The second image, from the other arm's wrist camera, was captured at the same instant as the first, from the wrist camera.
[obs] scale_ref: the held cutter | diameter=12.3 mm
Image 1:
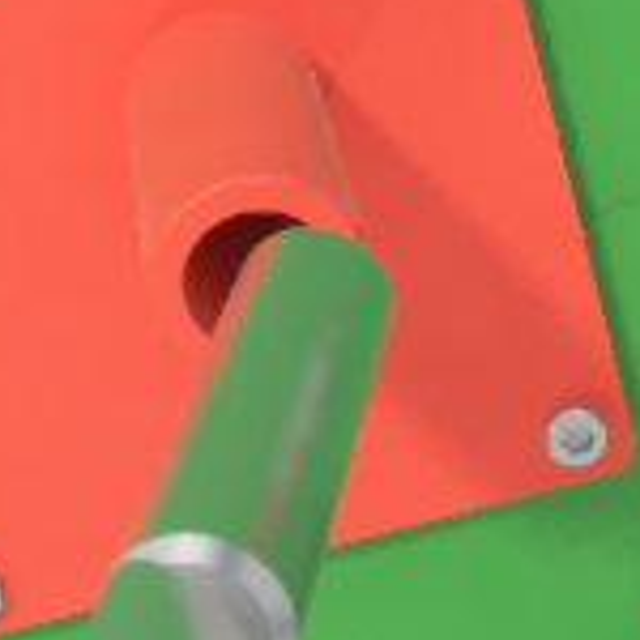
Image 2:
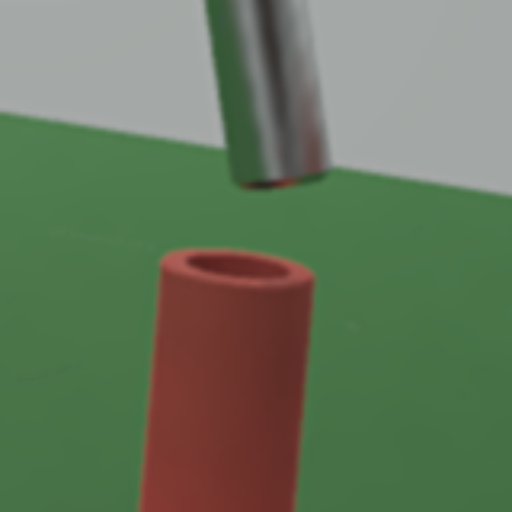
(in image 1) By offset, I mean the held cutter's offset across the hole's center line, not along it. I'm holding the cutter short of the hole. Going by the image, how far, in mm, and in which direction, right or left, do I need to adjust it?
4.2 mm, left
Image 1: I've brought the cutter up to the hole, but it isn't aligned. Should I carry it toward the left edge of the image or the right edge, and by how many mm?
The left edge, 4.2 mm
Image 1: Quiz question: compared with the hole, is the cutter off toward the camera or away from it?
Toward it
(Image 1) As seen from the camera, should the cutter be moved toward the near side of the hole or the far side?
far
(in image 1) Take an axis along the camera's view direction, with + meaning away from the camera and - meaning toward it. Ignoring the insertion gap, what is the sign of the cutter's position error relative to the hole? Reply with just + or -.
-
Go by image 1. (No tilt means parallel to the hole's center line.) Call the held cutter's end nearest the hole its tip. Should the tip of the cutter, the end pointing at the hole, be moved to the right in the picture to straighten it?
No
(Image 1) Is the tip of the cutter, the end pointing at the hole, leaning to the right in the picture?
Yes
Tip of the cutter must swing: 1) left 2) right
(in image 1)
1
